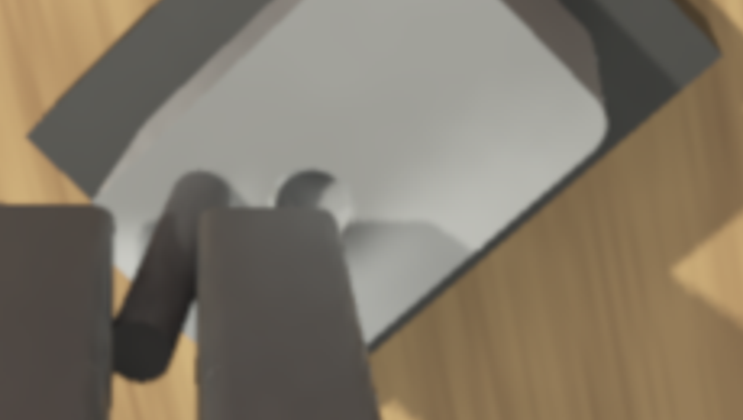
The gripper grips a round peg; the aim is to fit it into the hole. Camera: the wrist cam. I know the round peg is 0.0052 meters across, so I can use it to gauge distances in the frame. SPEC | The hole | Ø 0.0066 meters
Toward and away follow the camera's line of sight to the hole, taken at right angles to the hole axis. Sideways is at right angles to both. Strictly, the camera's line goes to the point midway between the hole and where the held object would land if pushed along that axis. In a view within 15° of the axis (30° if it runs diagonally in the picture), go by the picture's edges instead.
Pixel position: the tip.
[200, 197]

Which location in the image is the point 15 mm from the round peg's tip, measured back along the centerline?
[170, 272]

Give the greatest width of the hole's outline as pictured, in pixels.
77

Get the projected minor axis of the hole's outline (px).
72

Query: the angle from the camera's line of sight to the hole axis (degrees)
19

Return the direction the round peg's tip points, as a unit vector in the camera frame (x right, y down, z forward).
[0.17, -0.41, 0.90]

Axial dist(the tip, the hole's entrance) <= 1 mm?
Yes

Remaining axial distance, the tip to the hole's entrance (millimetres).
0.4 mm

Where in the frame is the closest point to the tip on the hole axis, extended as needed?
[311, 209]

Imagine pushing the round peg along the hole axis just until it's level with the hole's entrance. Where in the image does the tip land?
[201, 196]

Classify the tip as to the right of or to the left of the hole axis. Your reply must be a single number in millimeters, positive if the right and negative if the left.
-9.2

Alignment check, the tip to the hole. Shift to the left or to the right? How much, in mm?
9.2 mm right

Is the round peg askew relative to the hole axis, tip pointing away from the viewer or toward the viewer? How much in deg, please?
5° toward

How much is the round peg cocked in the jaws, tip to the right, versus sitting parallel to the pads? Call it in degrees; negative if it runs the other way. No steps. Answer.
10
